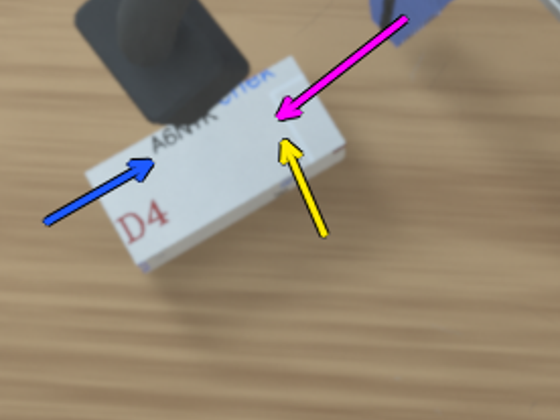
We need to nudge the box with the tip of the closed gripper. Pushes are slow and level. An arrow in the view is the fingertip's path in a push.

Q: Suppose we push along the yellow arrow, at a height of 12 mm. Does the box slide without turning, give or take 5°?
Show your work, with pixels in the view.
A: The push goes from (324, 233) to (284, 143).
In the view, it goes mostly up.
The center of mass is at (218, 165).
The push's line passes right of the center of mass.
Pushing up, right of the center of mass, turns it counterclockwise.
Answer: No.
